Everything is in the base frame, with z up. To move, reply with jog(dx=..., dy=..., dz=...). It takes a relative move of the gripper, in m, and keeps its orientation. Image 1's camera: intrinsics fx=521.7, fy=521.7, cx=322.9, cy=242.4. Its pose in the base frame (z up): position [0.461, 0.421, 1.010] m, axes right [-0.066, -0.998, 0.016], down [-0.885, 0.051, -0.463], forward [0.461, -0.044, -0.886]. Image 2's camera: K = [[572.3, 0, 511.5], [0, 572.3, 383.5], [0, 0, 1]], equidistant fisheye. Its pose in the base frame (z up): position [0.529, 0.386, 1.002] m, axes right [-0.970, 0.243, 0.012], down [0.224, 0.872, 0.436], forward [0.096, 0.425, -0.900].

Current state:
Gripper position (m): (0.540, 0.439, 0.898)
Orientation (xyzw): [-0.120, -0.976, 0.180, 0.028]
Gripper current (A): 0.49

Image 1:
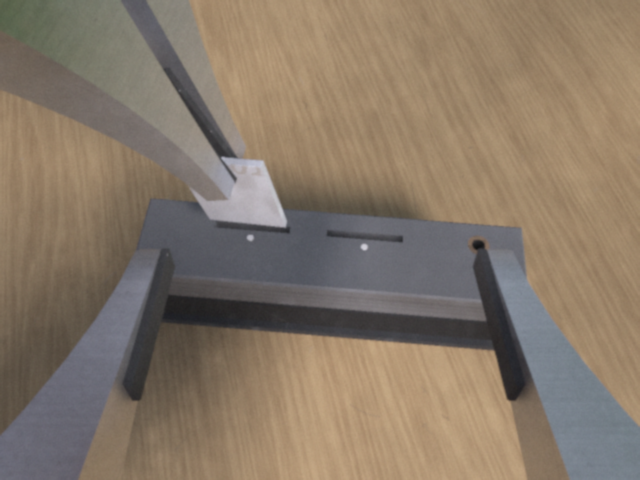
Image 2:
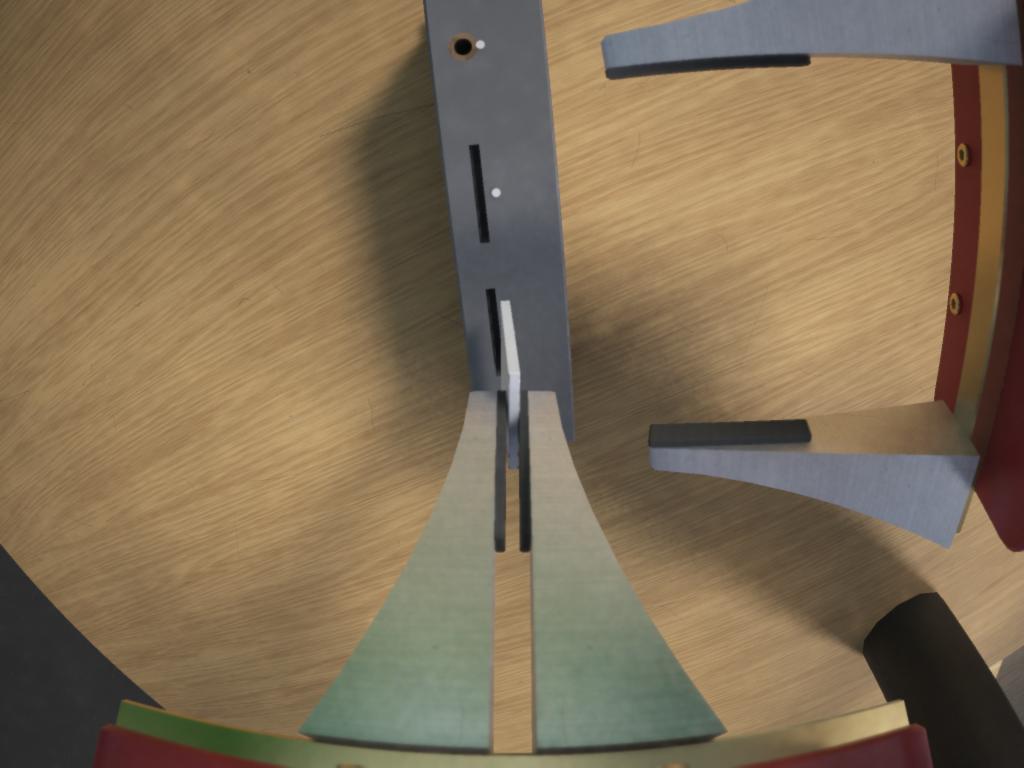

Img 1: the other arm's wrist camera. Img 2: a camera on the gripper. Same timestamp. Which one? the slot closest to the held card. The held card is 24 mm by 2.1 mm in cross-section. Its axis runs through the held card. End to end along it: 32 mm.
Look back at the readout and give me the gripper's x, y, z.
(0.540, 0.439, 0.898)

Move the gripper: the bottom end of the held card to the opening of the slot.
jog(dx=0.002, dy=0.000, dz=-0.009)

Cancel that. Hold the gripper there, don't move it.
jog(dx=0.000, dy=0.000, dz=0.000)
